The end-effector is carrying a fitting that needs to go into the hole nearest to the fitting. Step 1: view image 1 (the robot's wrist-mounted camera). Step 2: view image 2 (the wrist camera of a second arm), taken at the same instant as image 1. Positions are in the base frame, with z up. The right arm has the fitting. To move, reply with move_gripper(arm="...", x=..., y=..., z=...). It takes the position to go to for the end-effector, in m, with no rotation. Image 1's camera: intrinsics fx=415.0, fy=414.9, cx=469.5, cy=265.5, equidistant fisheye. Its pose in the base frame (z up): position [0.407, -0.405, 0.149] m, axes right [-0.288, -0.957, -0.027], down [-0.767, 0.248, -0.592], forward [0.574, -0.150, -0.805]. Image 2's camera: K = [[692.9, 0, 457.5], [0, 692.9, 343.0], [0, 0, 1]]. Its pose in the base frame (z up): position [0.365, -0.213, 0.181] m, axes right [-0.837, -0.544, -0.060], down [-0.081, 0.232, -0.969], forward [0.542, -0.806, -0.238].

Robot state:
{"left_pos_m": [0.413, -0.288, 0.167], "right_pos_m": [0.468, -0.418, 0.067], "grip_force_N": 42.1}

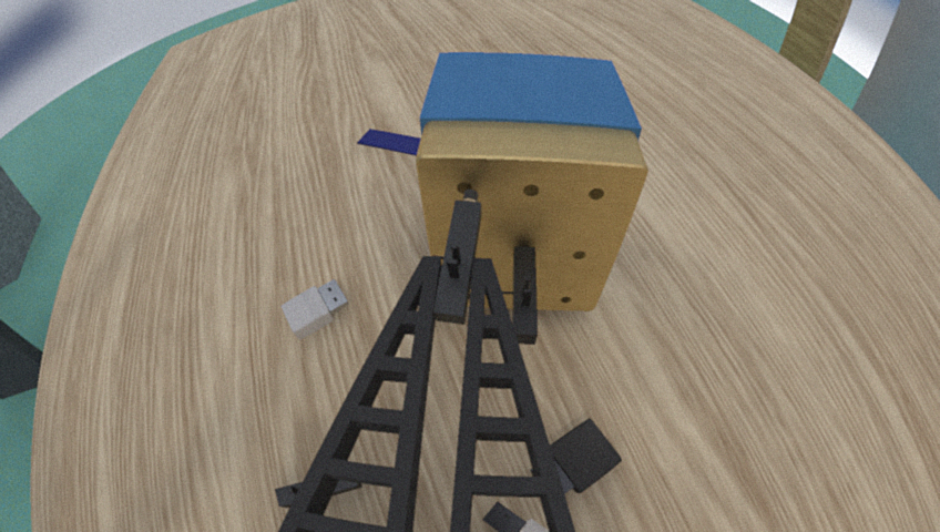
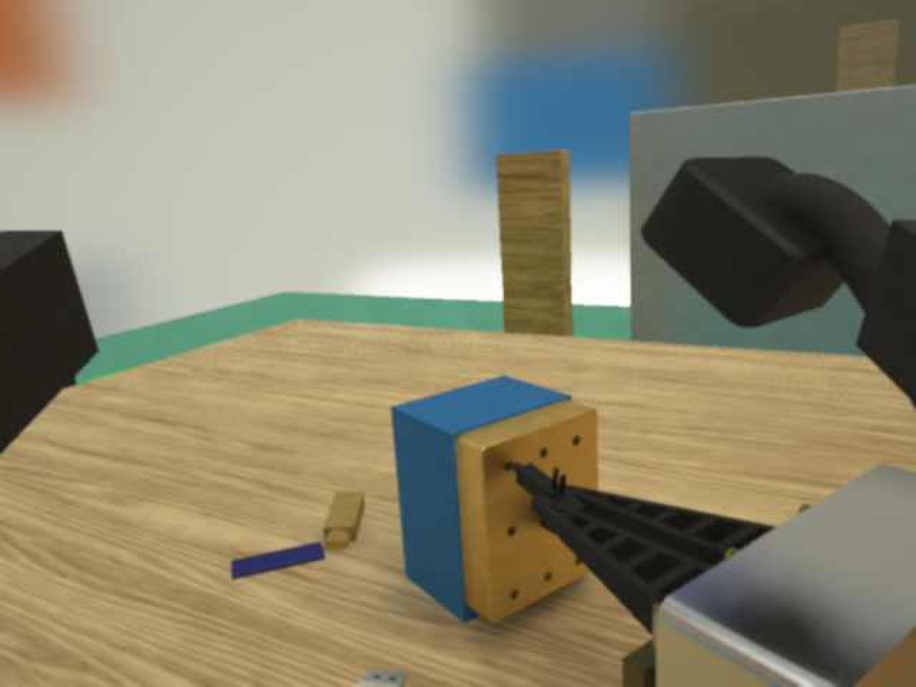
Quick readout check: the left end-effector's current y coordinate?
-0.288
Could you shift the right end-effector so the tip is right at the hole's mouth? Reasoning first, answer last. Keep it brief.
Now at [0.468, -0.418, 0.067]
Move by [0.003, 0.001, 0.000]
x: 0.468 + 0.003 = 0.471
y: -0.418 + 0.001 = -0.417
z: 0.067 + 0.000 = 0.067
=> move_gripper(arm="right", x=0.471, y=-0.417, z=0.067)
